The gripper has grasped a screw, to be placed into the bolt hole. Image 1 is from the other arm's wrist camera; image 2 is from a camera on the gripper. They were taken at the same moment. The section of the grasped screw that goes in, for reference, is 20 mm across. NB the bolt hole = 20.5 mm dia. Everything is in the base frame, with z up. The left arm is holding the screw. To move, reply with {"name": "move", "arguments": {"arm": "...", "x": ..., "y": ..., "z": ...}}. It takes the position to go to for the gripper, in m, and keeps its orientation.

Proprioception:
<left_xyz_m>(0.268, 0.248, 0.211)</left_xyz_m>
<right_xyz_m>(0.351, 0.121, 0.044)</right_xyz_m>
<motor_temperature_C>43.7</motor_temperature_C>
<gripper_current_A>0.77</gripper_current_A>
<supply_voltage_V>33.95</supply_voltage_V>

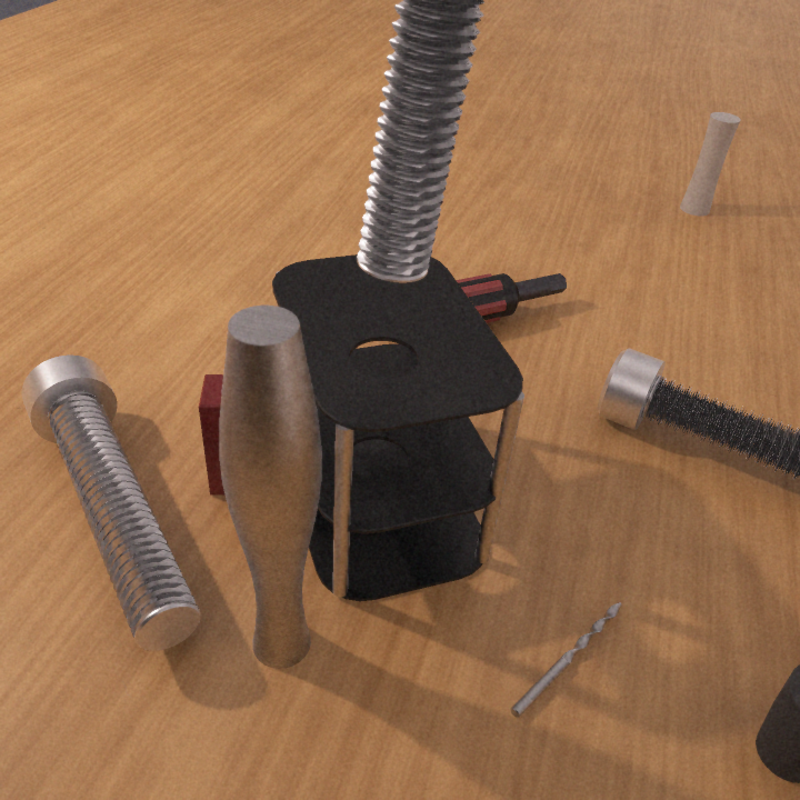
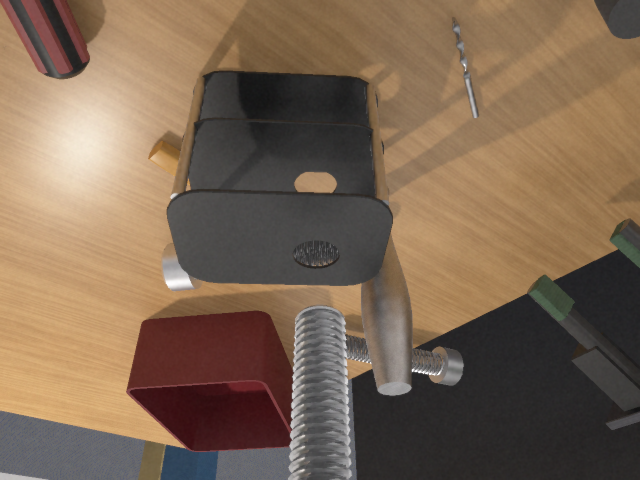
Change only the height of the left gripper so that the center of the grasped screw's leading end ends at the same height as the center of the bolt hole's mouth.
{"name": "move", "arguments": {"arm": "left", "x": 0.268, "y": 0.248, "z": 0.180}}
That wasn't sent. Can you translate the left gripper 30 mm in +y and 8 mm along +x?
{"name": "move", "arguments": {"arm": "left", "x": 0.276, "y": 0.278, "z": 0.211}}
